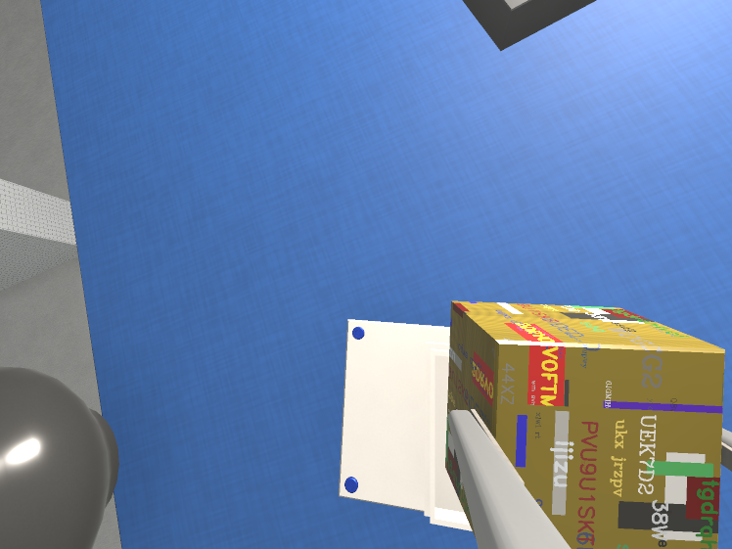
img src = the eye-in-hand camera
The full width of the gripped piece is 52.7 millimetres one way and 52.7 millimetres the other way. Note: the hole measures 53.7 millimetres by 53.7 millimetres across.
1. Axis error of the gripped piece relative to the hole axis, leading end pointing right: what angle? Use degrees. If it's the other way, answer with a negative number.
-12

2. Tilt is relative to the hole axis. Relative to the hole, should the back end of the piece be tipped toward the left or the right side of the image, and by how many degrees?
Toward the left side, 12 degrees

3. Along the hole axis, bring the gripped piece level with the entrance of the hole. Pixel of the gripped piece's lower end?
(518, 378)

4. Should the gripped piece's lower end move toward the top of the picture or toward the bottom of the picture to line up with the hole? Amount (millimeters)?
21.4 mm down

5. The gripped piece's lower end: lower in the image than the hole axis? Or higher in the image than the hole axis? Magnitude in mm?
21.4 mm higher

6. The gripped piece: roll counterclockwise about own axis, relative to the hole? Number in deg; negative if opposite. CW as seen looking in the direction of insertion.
0

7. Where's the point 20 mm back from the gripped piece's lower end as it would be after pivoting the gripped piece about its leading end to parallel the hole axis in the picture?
(546, 397)

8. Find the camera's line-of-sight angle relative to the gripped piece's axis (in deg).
33

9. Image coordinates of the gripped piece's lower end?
(531, 386)

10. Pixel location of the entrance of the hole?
(514, 444)

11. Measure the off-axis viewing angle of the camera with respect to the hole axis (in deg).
15

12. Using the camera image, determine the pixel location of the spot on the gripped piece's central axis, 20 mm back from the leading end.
(565, 419)

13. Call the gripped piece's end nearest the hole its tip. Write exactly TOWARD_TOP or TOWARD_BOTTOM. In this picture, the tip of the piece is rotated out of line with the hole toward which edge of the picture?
TOWARD_TOP

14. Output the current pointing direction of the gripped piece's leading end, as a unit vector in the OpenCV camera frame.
[0.02, 0.00, 1.00]
